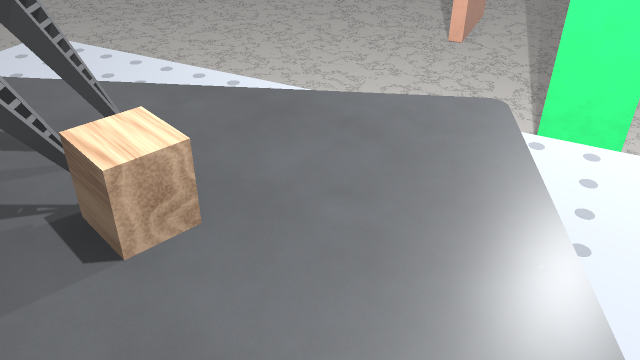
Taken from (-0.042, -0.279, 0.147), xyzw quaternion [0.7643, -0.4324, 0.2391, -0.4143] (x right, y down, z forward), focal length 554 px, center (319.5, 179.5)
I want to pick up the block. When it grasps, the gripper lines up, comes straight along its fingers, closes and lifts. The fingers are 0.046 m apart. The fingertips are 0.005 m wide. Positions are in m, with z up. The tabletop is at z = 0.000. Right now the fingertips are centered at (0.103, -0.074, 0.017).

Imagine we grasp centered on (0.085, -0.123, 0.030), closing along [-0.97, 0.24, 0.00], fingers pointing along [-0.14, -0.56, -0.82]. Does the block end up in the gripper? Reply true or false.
true
